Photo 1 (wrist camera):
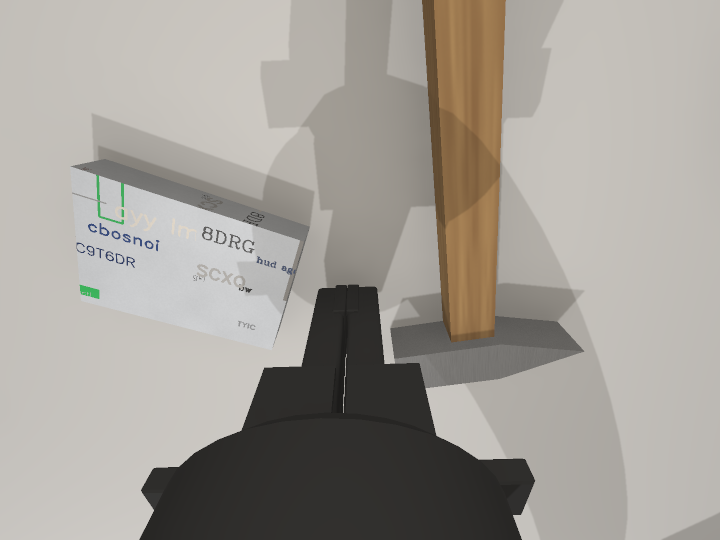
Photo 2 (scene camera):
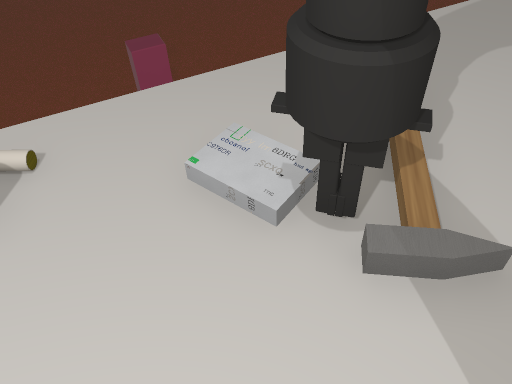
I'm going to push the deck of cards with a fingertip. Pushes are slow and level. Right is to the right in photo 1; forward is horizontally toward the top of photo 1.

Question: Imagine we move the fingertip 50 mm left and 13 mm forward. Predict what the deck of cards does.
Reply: It slides along with almost no turn.
